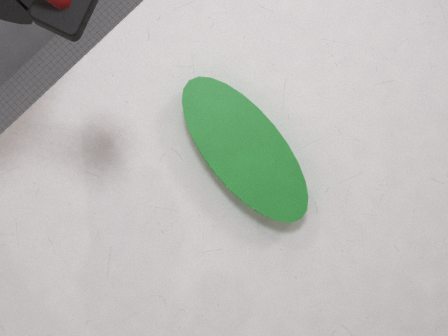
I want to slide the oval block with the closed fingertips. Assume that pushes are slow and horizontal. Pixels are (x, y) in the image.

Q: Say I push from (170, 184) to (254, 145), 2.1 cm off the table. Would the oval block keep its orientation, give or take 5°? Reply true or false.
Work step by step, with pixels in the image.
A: In the image, it goes mostly right.
The center of mass is at (243, 150).
The push's line passes through the center of mass.
Pushing right, through the center of mass, slides it with almost no turn.
Answer: true
